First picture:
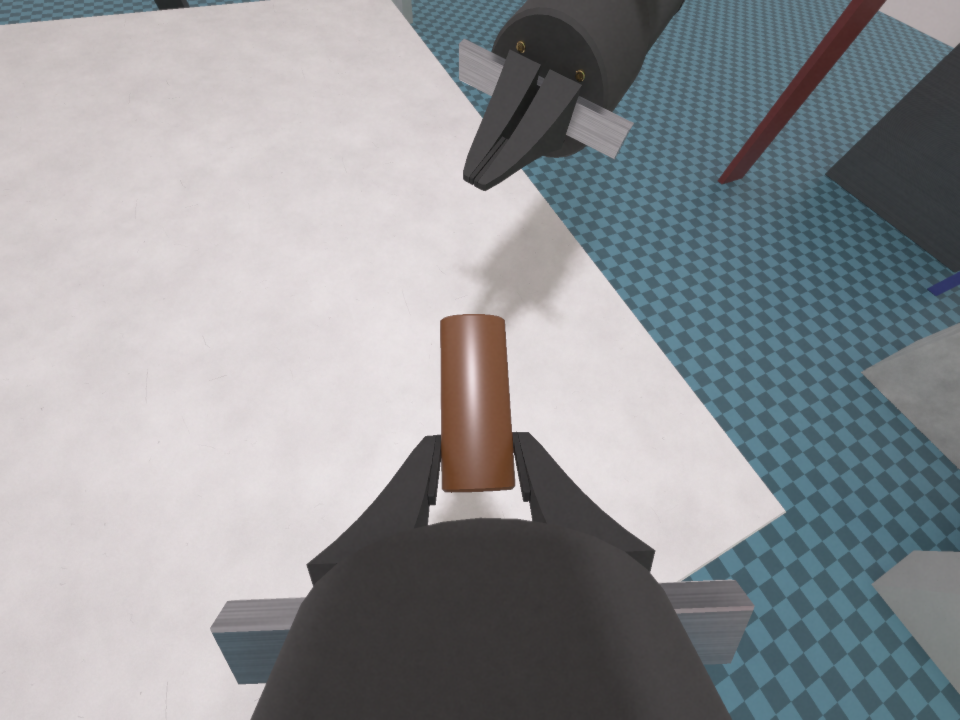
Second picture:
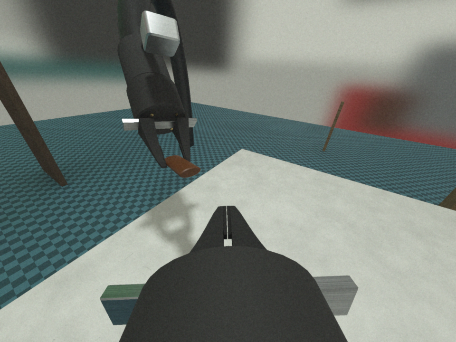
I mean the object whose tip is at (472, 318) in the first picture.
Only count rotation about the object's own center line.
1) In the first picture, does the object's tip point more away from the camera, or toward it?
Away
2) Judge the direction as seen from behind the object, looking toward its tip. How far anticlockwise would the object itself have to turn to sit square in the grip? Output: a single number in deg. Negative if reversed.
5
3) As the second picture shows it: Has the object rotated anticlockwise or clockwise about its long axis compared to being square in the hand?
Anticlockwise
